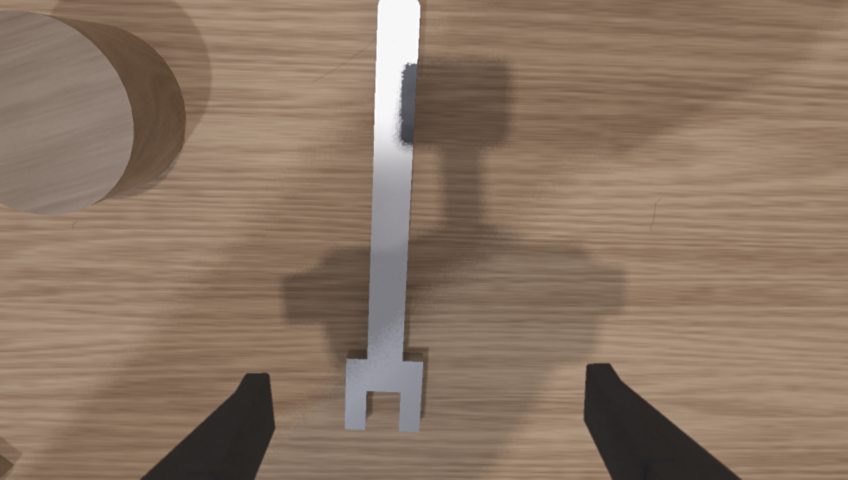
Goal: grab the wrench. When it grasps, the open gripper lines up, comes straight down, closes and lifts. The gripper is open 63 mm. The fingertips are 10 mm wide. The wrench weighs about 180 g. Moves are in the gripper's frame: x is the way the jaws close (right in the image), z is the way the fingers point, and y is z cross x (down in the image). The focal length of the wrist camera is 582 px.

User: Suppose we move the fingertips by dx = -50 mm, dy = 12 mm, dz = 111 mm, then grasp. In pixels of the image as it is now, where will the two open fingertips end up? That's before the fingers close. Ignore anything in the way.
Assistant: [217, 278] and [378, 273]

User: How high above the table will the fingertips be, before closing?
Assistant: 5 mm

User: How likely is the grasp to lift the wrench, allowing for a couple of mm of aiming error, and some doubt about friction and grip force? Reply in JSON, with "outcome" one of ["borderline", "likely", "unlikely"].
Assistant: {"outcome": "unlikely"}
